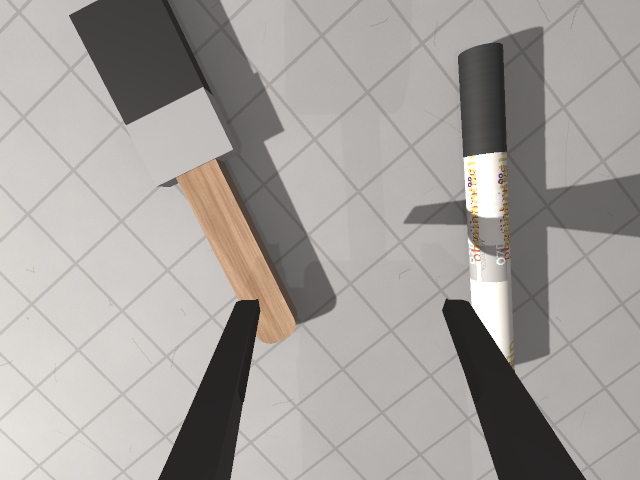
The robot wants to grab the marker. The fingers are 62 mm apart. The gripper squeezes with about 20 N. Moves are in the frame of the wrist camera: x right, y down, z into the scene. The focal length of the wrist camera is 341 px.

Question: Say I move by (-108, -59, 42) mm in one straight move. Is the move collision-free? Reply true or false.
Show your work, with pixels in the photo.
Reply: Path of the gripper's tip: (351, 304) to (108, 159)
Height above the table: 41 mm to -8 mm
After 89 mm, a finger hits the paintbrush at (241, 211).
Answer: false

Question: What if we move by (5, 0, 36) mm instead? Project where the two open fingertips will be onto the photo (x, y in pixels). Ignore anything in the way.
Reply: (285, 289) and (425, 289)

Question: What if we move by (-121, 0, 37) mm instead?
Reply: (2, 288) and (141, 288)

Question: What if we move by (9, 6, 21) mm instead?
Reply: (291, 309) and (446, 309)

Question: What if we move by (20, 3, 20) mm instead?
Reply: (319, 302) and (477, 302)
